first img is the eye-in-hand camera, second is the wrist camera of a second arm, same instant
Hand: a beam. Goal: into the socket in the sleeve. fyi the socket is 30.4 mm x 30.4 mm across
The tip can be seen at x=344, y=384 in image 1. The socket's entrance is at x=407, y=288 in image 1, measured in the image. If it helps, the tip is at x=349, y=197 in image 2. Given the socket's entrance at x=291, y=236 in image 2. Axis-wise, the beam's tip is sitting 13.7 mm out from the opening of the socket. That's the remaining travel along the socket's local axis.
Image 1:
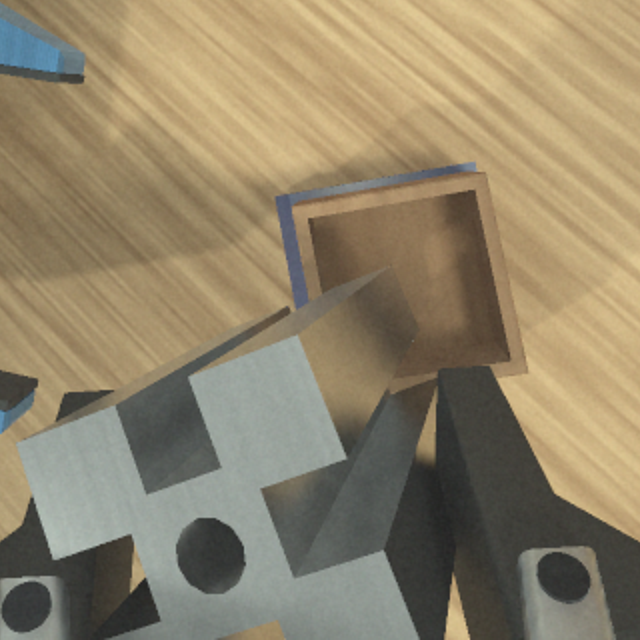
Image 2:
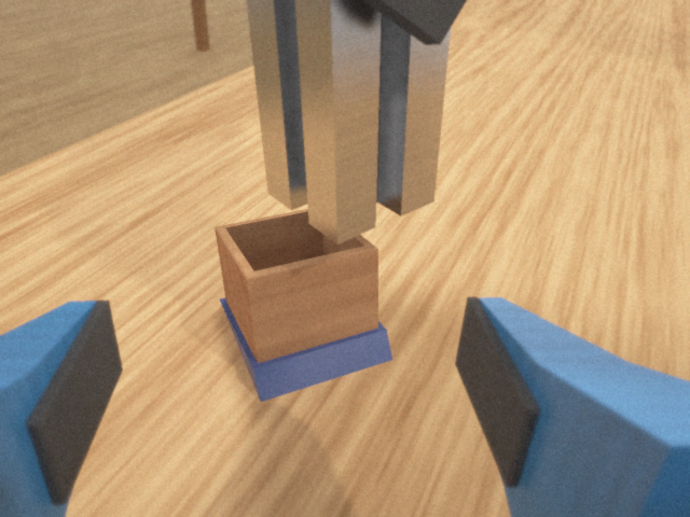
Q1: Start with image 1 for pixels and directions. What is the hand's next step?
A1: Swing the beam's rear end 9° right, pivoting on its tip. Turn it 12° clockwise, as seen from its rear end. Move the beam 11 mm right and 14 mm toward the top of the picture. Then guide it straight in.

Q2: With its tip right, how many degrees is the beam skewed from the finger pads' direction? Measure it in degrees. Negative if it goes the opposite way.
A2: +14

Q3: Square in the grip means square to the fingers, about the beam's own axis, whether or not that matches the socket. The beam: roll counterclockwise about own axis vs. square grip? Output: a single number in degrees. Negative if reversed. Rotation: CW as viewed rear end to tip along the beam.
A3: +18
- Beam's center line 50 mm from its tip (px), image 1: x=275, y=472
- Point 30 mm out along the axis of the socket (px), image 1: x=420, y=315
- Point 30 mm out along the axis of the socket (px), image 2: x=282, y=128
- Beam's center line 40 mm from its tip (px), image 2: x=347, y=29
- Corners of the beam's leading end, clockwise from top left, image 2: x=267, y=193, x=358, y=161, x=434, y=201, x=337, y=244
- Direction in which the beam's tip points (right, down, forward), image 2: [0.03, 0.81, 0.58]
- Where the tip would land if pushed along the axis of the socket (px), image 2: x=350, y=246
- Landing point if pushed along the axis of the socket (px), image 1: x=344, y=366

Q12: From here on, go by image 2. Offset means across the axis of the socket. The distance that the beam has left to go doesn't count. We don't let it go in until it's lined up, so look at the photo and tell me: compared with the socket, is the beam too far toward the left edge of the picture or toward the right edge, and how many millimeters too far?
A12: Toward the right edge, 16 mm

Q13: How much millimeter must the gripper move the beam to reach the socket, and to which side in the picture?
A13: 16 mm to the left
